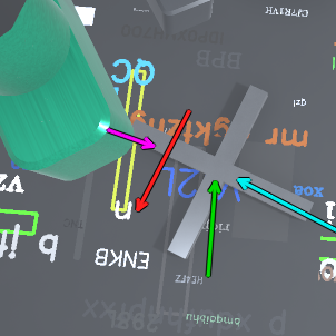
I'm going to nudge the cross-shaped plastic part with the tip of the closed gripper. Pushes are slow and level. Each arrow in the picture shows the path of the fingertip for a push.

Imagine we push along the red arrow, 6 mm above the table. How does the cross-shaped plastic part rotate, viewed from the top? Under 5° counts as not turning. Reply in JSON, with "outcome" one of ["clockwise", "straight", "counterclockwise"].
{"outcome": "counterclockwise"}
